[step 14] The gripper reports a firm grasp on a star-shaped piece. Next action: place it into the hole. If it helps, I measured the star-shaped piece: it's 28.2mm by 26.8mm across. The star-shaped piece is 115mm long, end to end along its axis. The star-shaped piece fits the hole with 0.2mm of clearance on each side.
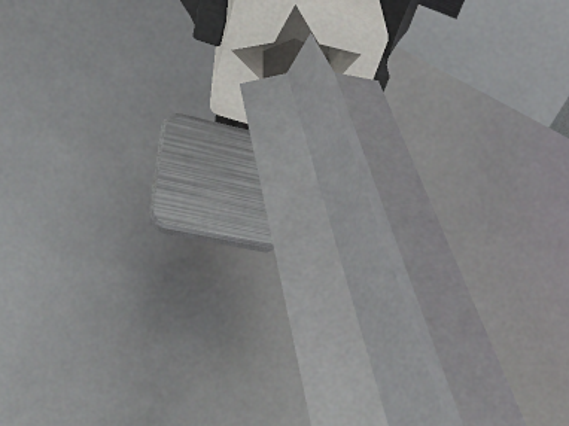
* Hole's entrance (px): (297, 72)

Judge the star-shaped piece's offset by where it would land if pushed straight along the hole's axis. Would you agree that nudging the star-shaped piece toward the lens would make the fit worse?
Yes

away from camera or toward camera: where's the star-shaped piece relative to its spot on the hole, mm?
toward camera, 4.0 mm

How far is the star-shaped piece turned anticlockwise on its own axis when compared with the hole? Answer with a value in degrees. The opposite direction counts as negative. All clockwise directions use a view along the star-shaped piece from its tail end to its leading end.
-1

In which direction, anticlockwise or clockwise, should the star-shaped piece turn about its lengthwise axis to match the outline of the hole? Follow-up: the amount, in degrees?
Anticlockwise, 1 deg
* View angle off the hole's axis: 26 deg
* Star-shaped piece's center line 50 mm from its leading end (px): (359, 259)
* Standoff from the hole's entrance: 21.2 mm

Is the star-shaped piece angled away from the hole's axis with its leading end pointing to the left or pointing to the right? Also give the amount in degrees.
Left, 7 deg

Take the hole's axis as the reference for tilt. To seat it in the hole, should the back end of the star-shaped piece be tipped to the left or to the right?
left
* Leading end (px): (310, 101)
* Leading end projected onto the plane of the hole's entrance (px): (306, 55)
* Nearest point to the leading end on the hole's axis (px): (300, 118)

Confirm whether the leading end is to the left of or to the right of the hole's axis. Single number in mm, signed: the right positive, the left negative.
+2.3
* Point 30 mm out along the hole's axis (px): (301, 140)

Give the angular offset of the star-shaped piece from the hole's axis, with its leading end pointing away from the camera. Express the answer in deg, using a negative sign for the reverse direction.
-3

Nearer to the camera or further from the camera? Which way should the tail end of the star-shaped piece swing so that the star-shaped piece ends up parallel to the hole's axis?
Nearer
